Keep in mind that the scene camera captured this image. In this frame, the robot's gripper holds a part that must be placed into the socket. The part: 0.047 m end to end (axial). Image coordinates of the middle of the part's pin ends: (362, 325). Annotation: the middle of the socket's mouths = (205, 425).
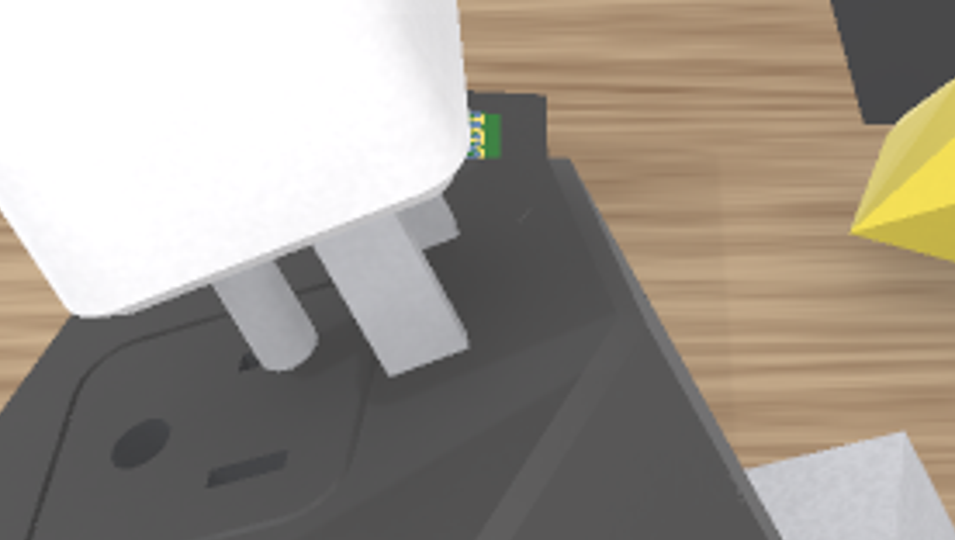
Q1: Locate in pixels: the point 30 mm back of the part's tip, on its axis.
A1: (186, 23)

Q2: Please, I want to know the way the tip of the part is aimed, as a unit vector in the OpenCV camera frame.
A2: [0.43, 0.58, 0.69]

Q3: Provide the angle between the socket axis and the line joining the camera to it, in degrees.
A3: 57°

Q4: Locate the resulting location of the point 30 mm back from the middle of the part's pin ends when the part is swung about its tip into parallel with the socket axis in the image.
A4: (164, 17)

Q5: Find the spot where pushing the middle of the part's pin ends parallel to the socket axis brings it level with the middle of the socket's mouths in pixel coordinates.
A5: (369, 335)

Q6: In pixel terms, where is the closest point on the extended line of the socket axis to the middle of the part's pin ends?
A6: (198, 416)

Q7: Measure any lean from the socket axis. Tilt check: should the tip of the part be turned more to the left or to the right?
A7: right

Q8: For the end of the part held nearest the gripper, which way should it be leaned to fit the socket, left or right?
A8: left

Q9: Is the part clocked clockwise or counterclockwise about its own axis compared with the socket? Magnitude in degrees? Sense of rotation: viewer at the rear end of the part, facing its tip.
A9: Counterclockwise, 12°

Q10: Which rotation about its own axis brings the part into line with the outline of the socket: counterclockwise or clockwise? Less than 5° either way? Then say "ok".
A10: Clockwise

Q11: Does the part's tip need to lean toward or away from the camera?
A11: It needs to lean toward the camera.

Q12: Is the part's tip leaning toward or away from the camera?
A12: It's leaning away from the camera.
